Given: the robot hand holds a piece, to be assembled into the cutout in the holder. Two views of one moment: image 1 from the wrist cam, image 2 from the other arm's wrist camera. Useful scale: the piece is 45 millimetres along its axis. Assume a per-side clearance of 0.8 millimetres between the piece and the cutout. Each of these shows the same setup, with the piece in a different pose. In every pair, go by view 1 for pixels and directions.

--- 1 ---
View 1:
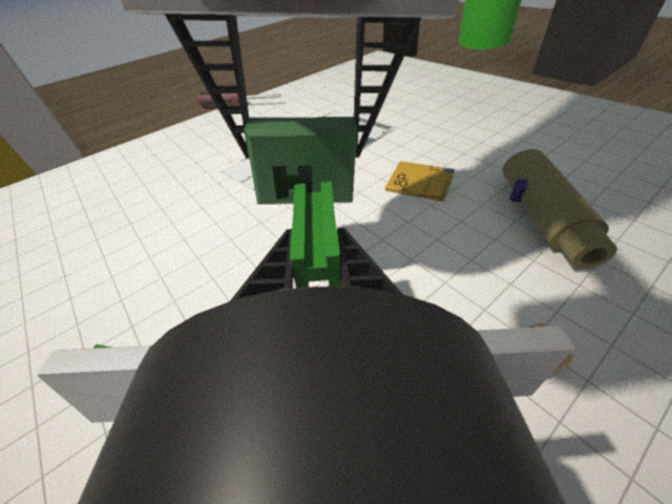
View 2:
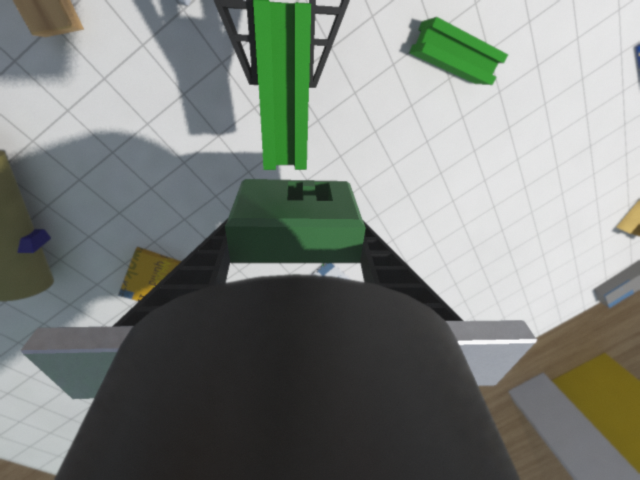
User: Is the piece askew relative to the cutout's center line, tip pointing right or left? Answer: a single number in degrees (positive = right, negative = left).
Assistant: 0
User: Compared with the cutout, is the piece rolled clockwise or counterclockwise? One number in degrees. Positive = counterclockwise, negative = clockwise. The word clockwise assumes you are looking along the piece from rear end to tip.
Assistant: 4
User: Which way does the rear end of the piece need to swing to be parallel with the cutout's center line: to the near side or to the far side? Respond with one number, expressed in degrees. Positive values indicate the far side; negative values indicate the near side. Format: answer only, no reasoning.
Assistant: 0
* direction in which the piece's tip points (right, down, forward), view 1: [-0.07, -0.65, 0.76]

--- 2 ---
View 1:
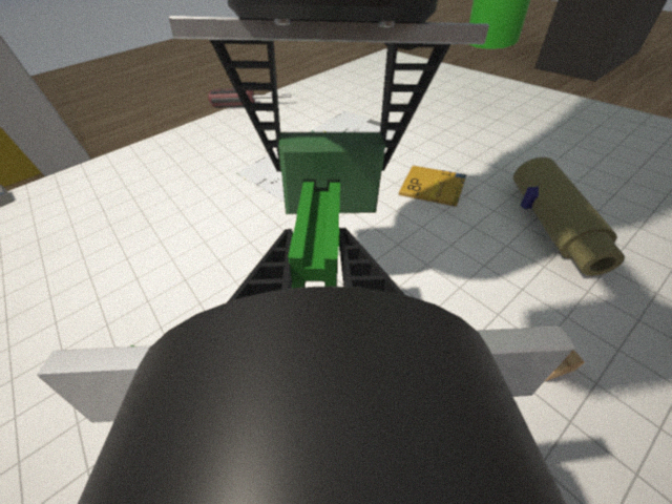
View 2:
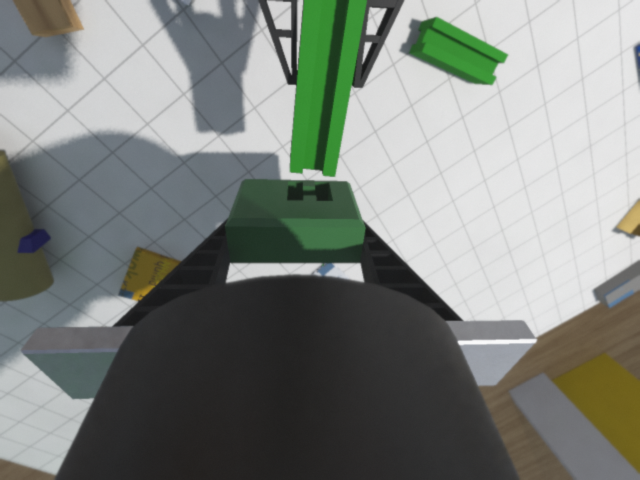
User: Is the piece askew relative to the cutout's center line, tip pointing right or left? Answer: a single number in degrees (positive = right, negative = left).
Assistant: 5
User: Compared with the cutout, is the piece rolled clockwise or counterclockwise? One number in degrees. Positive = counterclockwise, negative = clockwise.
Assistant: 0
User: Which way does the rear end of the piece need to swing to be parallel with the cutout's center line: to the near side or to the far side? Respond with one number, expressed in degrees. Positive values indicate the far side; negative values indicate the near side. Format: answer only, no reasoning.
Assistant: 1
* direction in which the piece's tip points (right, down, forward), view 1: [0.02, -0.66, 0.75]

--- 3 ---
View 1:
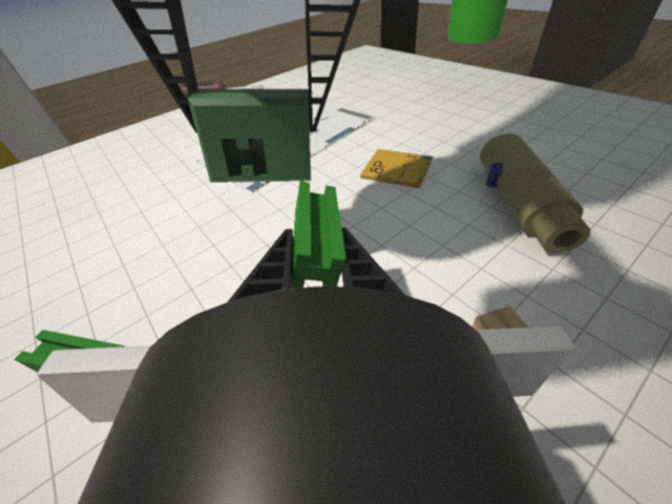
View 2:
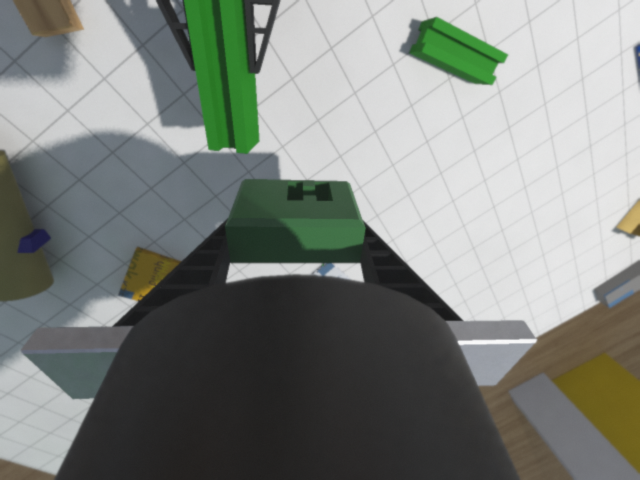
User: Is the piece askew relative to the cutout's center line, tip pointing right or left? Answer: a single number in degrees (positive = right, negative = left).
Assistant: 0
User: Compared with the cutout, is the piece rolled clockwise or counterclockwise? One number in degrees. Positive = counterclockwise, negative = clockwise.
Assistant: -11
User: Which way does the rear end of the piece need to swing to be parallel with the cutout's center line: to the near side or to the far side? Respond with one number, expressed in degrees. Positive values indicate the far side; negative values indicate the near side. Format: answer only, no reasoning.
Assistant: 0
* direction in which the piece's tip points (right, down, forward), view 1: [-0.07, -0.64, 0.77]
